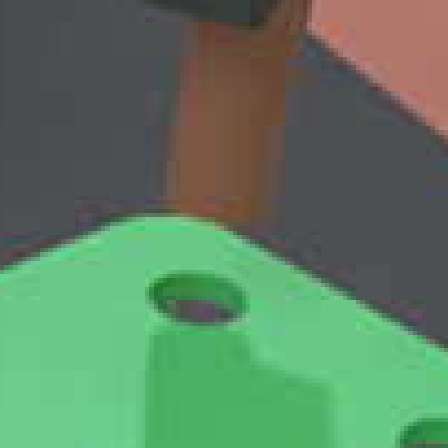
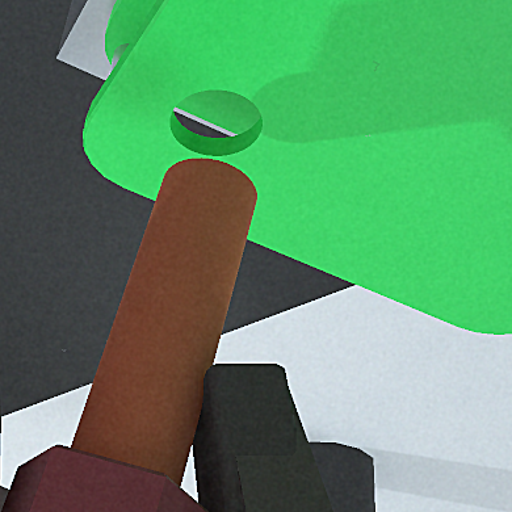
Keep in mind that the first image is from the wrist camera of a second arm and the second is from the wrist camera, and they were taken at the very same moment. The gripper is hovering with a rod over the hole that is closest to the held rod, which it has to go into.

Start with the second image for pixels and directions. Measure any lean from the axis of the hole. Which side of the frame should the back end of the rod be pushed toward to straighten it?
Right
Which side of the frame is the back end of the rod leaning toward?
Left
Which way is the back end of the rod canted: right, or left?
It's canted left.
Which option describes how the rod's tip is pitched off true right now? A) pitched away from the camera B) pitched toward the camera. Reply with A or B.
B
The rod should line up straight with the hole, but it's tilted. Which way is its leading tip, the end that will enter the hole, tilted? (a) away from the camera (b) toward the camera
b
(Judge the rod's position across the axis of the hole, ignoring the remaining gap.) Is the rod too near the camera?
Yes
